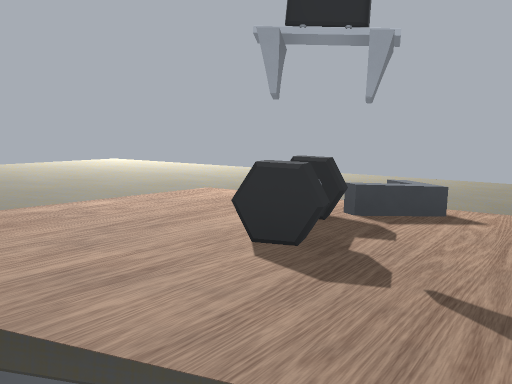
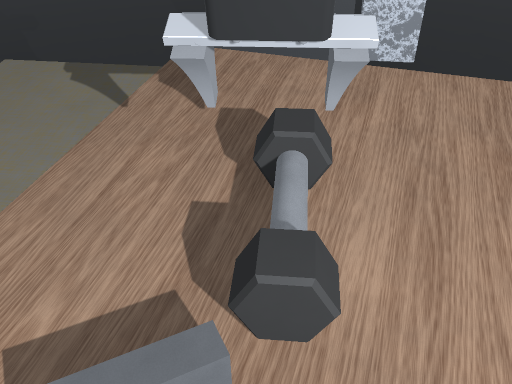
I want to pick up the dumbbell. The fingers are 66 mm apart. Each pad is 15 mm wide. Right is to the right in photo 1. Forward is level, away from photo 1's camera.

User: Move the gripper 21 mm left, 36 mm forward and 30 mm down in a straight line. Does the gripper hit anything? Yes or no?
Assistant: No
